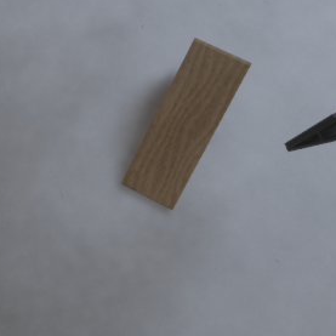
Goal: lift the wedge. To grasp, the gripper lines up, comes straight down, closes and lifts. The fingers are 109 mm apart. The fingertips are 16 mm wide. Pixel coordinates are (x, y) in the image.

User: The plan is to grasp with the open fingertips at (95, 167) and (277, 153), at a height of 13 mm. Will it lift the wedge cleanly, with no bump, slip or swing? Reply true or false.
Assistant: false
